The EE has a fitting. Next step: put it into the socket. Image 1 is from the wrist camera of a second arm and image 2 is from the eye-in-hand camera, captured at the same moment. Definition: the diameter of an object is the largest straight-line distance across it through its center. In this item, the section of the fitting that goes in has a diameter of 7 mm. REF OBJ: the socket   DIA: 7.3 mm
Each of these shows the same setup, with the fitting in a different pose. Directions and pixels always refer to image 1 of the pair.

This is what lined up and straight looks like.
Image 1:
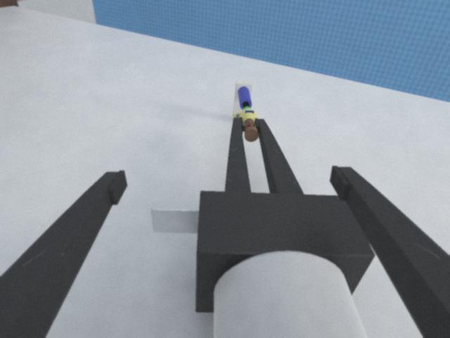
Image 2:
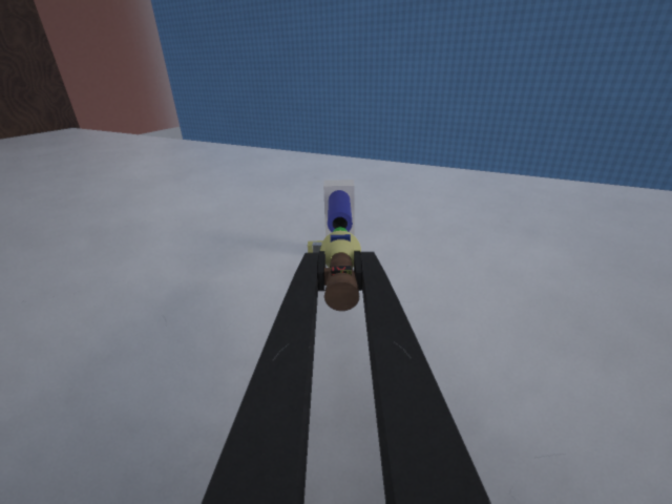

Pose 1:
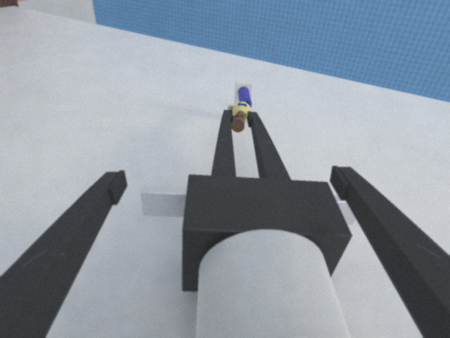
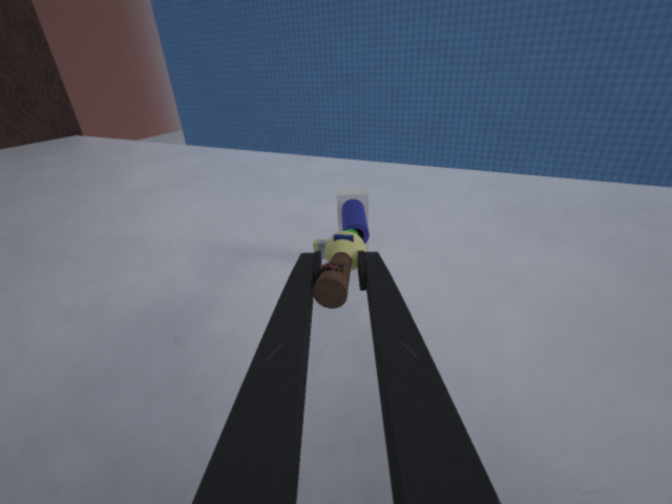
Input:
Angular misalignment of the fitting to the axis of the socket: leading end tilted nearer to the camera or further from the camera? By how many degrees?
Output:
5 degrees further
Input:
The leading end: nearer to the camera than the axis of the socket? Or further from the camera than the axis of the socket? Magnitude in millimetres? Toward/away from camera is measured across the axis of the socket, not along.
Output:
1 mm nearer
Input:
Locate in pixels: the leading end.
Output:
(243, 104)

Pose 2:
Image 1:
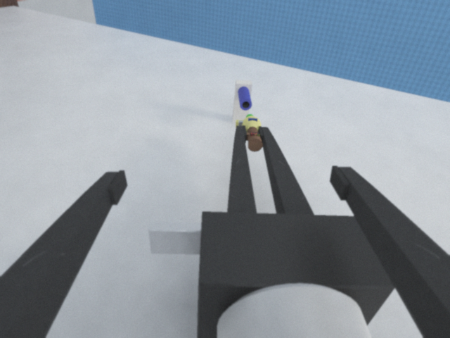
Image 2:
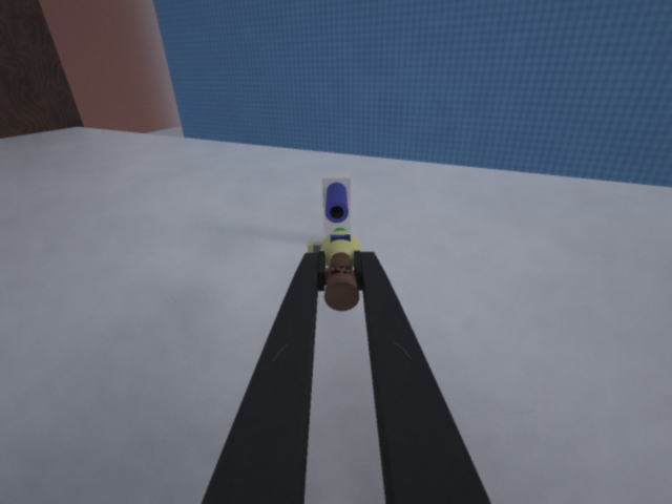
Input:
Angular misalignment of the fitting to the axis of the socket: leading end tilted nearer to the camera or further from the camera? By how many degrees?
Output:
0 degrees
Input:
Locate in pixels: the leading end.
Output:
(249, 117)

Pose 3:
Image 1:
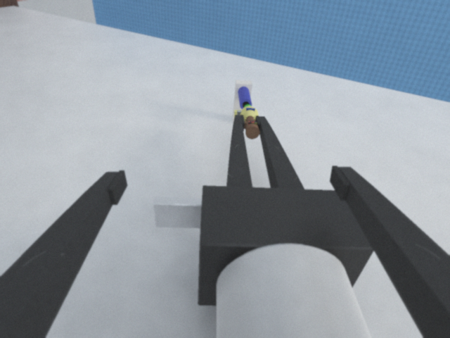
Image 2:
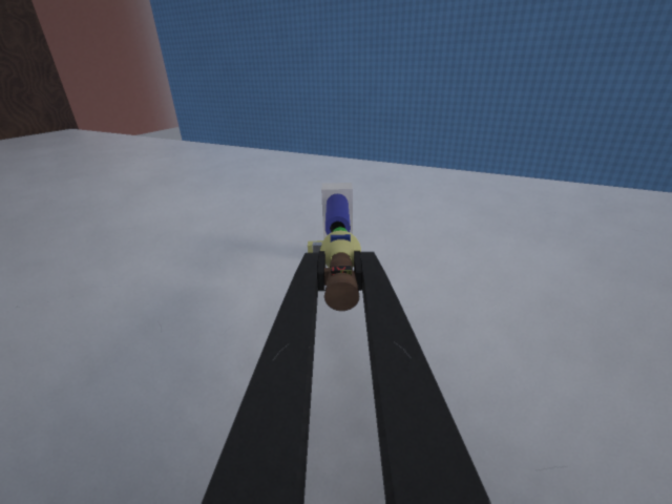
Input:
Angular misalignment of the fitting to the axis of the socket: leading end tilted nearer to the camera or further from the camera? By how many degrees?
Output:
0 degrees
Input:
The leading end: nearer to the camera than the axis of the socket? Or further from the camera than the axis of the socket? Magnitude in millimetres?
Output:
0 mm
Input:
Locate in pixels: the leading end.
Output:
(247, 107)

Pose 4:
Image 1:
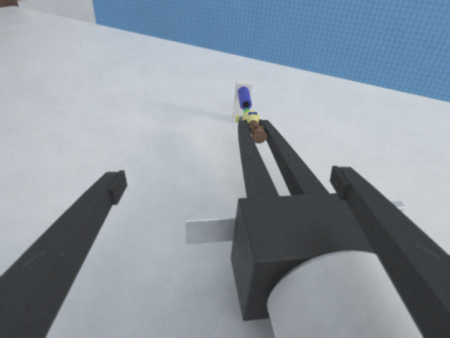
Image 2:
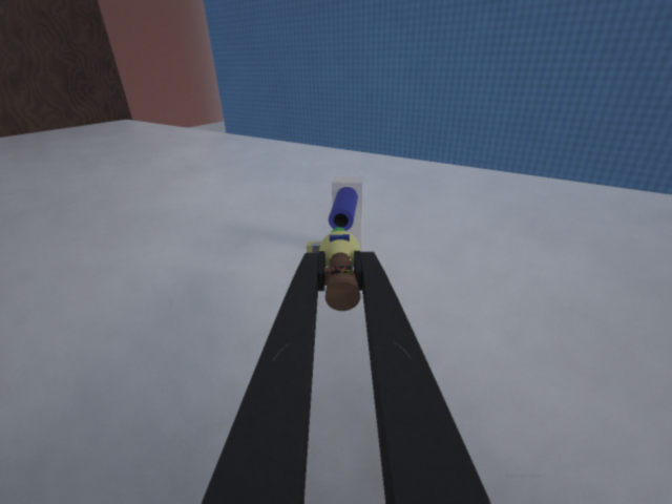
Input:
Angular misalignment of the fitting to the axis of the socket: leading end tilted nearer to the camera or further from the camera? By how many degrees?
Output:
2 degrees nearer
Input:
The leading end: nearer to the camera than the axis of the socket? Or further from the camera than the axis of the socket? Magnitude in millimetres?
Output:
1 mm further
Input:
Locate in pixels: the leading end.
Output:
(246, 111)
